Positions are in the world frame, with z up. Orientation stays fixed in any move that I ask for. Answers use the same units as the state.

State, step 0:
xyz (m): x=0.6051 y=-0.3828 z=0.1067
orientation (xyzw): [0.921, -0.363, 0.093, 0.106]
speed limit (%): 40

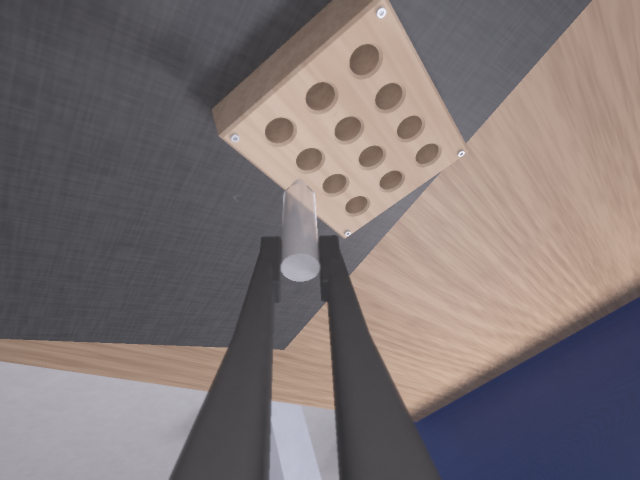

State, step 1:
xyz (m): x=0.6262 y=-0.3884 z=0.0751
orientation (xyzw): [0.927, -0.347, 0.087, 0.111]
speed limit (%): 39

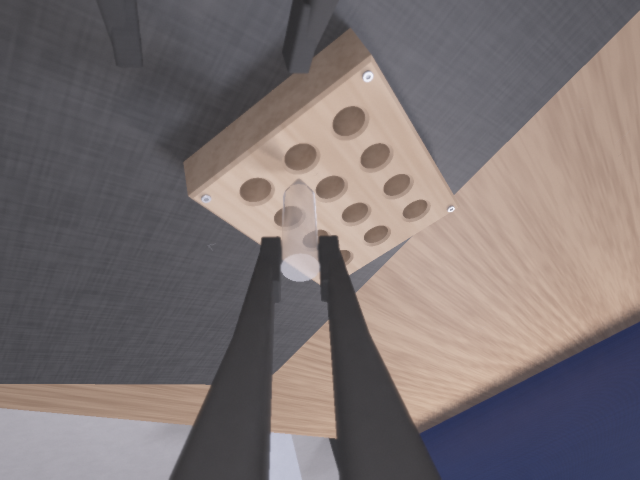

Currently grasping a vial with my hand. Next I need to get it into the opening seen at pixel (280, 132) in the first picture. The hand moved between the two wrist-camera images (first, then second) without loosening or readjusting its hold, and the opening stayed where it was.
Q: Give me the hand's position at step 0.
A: x=0.6051 y=-0.3828 z=0.1067
